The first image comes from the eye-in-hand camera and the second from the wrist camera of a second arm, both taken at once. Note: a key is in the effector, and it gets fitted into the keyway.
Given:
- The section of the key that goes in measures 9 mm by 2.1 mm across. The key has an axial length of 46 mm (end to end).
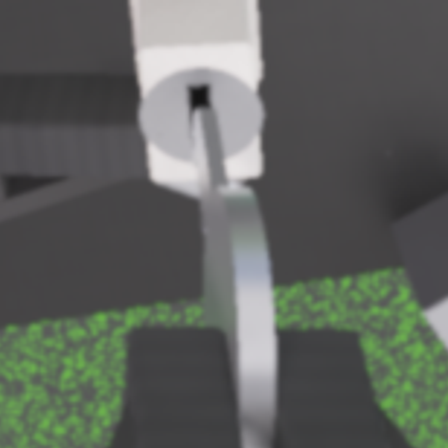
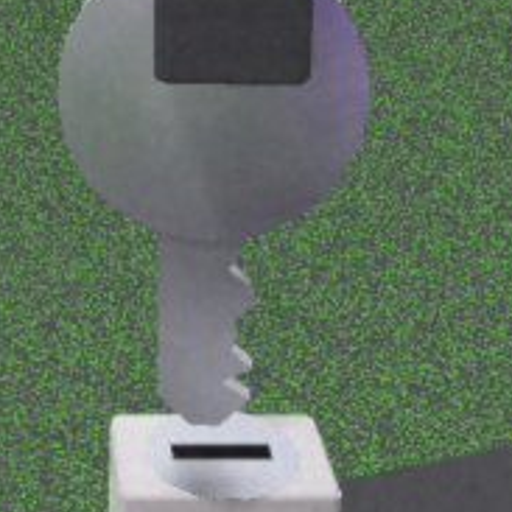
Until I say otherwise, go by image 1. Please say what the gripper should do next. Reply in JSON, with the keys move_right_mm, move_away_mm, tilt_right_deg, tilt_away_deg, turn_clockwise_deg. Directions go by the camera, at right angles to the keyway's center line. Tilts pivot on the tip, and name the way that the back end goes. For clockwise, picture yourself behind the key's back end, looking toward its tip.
{"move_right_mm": -0.1, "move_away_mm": 1.8, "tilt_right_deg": -3, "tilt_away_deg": 1, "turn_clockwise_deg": -7}
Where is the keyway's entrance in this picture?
[201, 116]
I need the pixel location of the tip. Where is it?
[202, 123]
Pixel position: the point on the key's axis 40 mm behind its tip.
[245, 391]
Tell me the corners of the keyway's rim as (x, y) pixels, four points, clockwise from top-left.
[186, 85], [210, 83], [215, 146], [192, 147]
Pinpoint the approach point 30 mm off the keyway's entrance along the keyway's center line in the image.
[212, 302]
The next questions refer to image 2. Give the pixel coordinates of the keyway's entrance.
[221, 452]
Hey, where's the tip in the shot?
[204, 420]
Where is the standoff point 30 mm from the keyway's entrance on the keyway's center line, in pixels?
[238, 165]
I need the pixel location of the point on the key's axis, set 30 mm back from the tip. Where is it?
[210, 121]
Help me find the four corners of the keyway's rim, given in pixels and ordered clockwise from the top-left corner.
[169, 444], [268, 444], [274, 461], [172, 461]
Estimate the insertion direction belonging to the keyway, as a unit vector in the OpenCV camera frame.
[0.00, 0.94, 0.33]
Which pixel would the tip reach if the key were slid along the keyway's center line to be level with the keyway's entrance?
[202, 451]
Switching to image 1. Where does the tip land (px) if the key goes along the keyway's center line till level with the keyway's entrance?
[200, 104]
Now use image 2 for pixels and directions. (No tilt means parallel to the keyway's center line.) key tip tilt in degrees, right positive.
2
